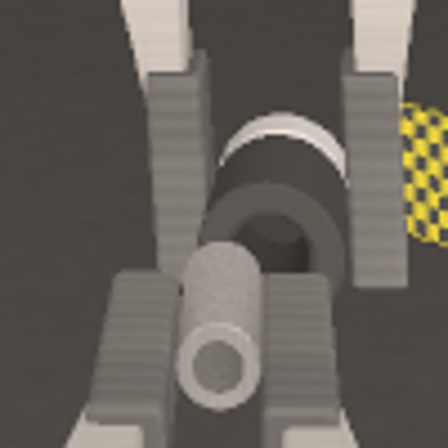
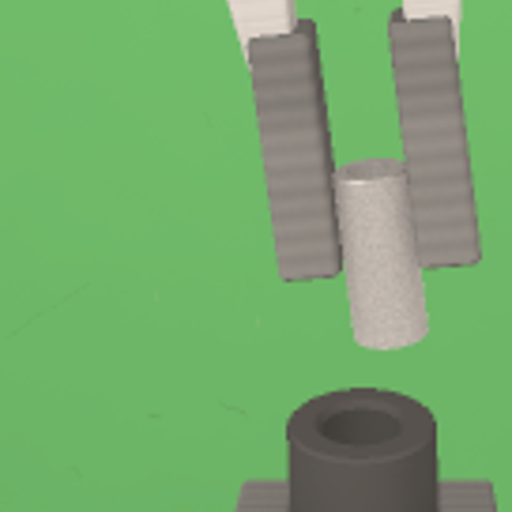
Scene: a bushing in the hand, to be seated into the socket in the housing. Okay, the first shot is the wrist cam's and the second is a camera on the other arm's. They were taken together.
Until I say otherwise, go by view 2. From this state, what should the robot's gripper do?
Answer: Swing the bushing's back end 5 degrees right, pivoting on its tip. Shift the bushing 3.6 mm left and 2.8 mm farther from the camera. Then slide it straight in.
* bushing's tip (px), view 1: (223, 279)
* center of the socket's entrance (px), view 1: (269, 258)
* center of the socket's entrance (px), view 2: (361, 421)
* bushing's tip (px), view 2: (391, 332)
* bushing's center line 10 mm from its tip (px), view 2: (379, 242)
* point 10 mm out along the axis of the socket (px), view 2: (357, 334)
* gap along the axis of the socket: 11.4 mm
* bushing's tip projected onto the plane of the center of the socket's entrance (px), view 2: (394, 433)
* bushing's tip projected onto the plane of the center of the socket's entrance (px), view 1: (235, 233)
